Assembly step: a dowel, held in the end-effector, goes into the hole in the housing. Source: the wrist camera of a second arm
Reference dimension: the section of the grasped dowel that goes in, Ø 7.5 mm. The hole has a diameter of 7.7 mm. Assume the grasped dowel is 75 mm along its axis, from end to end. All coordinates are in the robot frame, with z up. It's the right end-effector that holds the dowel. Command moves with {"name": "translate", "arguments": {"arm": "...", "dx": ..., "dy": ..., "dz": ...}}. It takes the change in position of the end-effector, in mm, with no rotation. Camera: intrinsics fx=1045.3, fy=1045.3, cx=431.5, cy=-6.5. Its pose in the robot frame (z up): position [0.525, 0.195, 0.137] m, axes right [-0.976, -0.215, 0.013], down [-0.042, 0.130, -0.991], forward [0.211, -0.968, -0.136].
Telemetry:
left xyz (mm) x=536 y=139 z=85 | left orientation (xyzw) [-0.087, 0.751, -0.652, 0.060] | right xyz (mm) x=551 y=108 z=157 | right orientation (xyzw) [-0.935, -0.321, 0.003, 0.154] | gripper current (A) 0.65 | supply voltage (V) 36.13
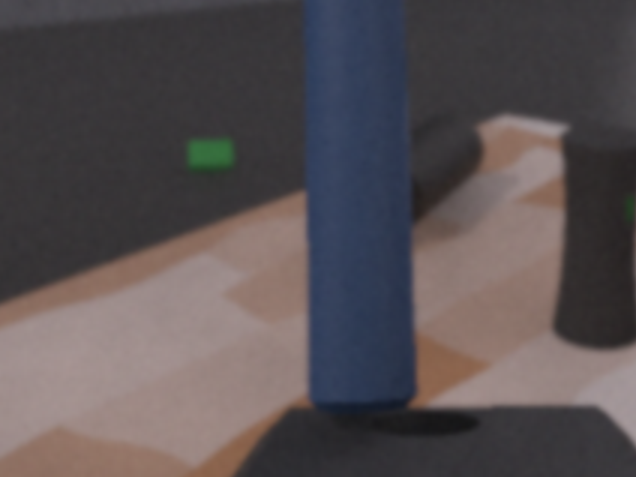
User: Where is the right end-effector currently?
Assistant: x=551 y=108 z=157

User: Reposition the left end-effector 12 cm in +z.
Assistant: {"name": "translate", "arguments": {"arm": "left", "dx": 0, "dy": 0, "dz": 120}}
